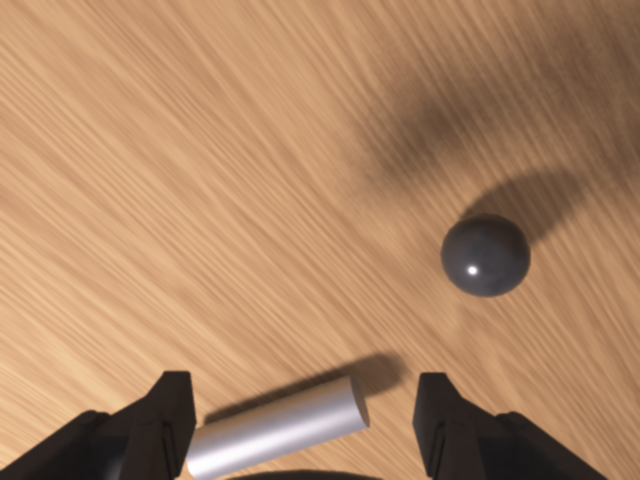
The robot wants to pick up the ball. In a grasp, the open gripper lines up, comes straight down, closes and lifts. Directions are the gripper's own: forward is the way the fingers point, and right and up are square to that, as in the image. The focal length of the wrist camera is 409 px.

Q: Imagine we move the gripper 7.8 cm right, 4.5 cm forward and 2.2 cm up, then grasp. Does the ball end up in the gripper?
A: No

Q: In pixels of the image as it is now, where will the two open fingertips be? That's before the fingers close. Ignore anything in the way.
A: [416, 271] and [588, 273]

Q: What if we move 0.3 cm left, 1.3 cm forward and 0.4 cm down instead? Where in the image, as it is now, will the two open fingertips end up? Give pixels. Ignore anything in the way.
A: [195, 378] and [396, 379]

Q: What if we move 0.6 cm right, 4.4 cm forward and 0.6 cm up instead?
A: [235, 305] and [405, 307]

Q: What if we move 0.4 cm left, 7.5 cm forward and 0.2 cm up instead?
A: [226, 276] and [371, 278]

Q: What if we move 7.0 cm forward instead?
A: [233, 286] and [380, 287]
